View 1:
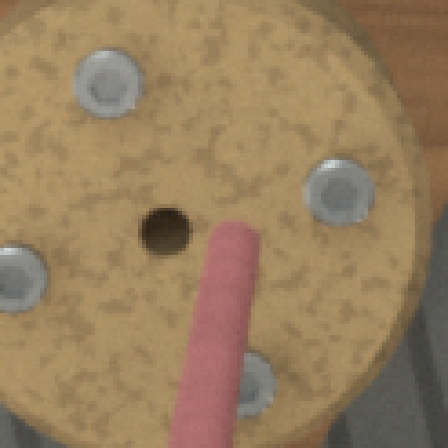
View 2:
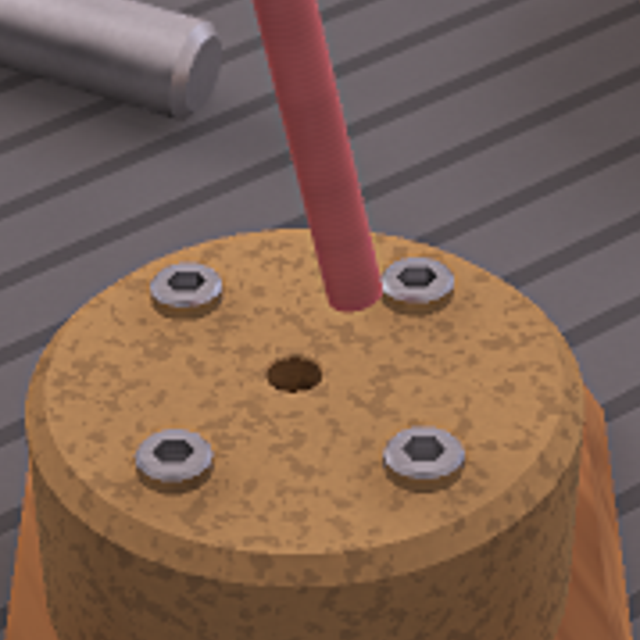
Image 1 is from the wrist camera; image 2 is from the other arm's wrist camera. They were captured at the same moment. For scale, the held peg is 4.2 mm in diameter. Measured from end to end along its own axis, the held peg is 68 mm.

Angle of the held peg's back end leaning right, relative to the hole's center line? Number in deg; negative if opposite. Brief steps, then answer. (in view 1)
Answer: Tip at [234, 243]
20 mm back along its center line: [211, 380]
If it were straight, that would be at [239, 336]
The difference has a component of 27.7 px left
At about 14.54 px/mm, that's 27.7 / 14.54 = 1.9 mm
Its back end leans asin(1.9 / 20) = 5° that way, so its tip points right
So: -5

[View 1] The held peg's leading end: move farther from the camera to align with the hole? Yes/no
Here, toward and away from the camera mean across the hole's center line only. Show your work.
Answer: View 1: tip at [234, 243], hole at [166, 232]
View 2: tip at [355, 295], hole at [294, 373]
Let g be the gap along the axis, d the offset away from view 1's camera, and s the offset to the right in view 1
s ≈ 5.6 mm
In view 1 it looks 0.5 mm out along the axis: 0.31 g + 0.95 d - 0.05 s = 0.5
In view 2 it looks 5.7 mm out along the axis: 0.78 g - 0.26 d - 0.58 s = 5.7
Solving: g = 10.6 mm, d = -2.6 mm
So: Yes

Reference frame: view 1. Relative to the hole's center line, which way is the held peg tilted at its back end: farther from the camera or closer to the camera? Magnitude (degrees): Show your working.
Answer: If it were straight, the held peg would be seen about 18° from end-on
It's seen about 28° from end-on
Its back end leans 28 - 18 = 10° farther from the camera, so its tip points closer to the camera
So: Farther, 10 degrees
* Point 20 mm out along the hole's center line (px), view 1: [161, 316]
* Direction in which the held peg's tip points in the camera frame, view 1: [0.09, -0.31, 0.95]
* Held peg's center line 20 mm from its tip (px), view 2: [300, 68]
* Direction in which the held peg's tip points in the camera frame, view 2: [0.31, 0.72, 0.62]
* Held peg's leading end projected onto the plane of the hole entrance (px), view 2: [354, 404]
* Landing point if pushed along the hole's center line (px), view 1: [232, 204]
